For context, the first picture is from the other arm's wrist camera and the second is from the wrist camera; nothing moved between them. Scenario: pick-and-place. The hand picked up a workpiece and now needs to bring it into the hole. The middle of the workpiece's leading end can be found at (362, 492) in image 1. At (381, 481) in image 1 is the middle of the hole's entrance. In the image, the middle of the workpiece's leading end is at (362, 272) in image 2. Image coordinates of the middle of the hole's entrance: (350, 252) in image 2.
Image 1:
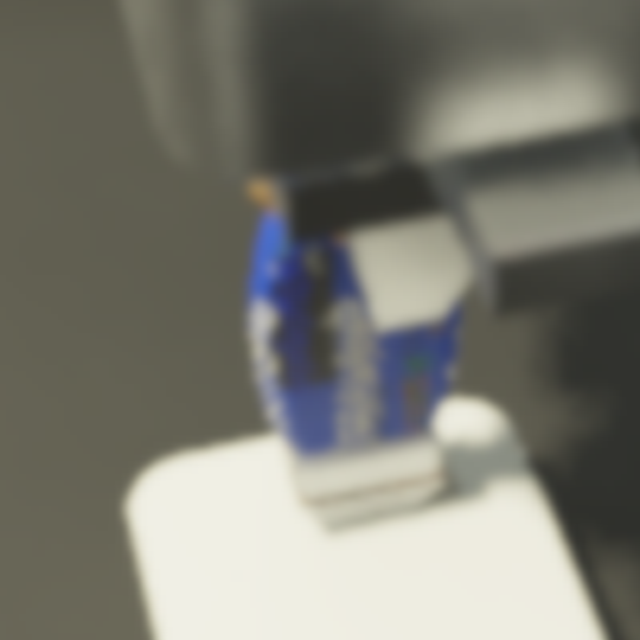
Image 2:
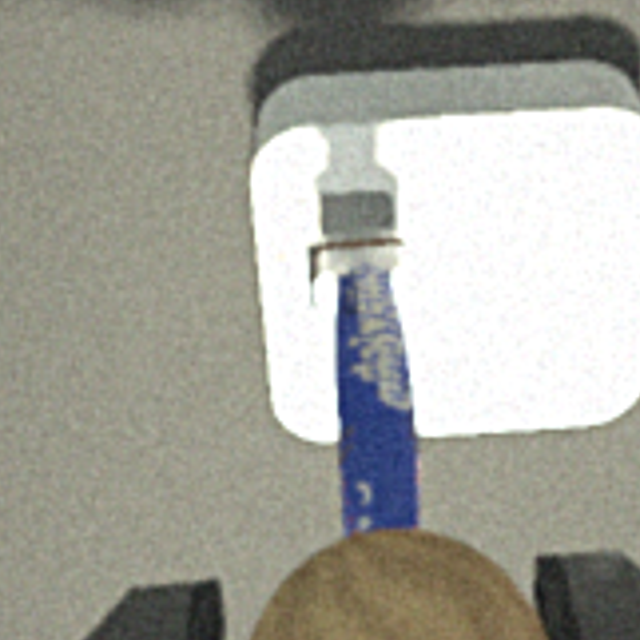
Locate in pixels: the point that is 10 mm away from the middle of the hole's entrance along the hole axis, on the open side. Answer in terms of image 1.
(378, 424)
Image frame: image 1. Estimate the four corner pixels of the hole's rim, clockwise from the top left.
(301, 464), (438, 434), (463, 499), (322, 530)
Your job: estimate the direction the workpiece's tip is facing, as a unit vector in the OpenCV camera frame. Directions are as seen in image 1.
[-0.04, 0.71, 0.71]
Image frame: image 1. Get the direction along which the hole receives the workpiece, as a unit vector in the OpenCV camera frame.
[-0.01, 0.71, 0.70]
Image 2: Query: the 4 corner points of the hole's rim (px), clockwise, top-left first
(299, 194), (393, 189), (398, 307), (309, 312)
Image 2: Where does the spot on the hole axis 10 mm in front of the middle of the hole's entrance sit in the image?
(352, 306)
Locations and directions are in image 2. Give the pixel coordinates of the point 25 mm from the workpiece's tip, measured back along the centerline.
(374, 417)
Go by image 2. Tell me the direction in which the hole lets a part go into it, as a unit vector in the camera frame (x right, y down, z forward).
[-0.07, -0.48, 0.87]
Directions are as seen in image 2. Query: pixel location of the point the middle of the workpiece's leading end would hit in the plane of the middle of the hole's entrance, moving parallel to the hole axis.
(361, 270)
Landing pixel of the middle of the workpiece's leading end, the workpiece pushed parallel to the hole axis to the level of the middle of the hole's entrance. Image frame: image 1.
(362, 494)
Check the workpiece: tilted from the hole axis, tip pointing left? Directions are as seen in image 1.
yes
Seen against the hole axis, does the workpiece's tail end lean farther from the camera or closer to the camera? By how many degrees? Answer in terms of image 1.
1 degree closer
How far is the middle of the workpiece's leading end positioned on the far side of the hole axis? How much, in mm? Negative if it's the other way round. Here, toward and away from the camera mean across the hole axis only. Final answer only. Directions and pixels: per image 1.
-1.8
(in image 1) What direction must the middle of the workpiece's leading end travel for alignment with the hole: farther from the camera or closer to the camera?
farther
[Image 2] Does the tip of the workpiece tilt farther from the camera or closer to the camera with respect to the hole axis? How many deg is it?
1 degree farther
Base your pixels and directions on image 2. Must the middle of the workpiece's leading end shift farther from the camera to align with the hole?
no
